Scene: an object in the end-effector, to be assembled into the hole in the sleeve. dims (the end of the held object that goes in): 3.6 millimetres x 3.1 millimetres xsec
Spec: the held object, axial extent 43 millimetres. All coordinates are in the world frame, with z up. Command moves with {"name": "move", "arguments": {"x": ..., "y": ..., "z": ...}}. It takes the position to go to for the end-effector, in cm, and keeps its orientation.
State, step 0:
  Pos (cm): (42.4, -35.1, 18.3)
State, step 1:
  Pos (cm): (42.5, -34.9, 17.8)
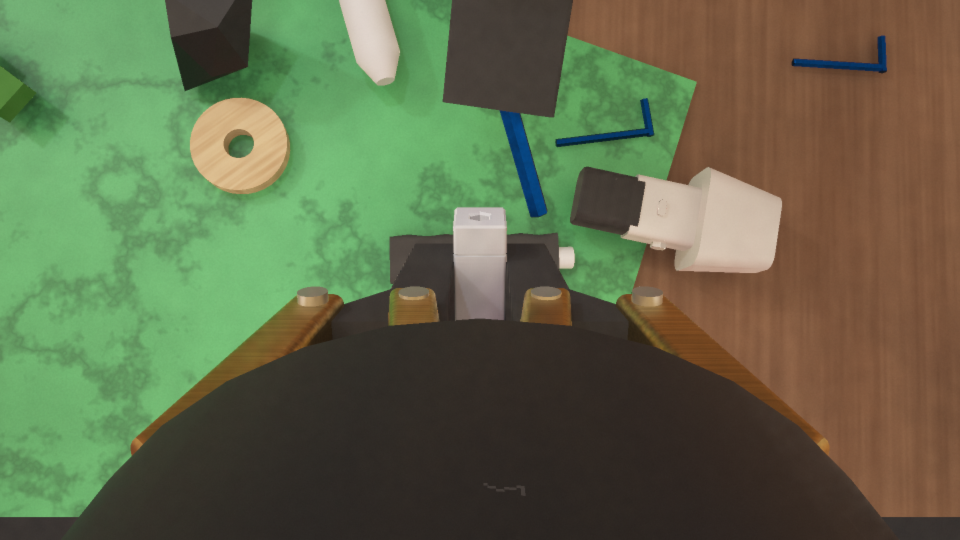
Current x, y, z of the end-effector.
(42.5, -34.9, 17.8)
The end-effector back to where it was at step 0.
{"name": "move", "arguments": {"x": 42.4, "y": -35.1, "z": 18.3}}
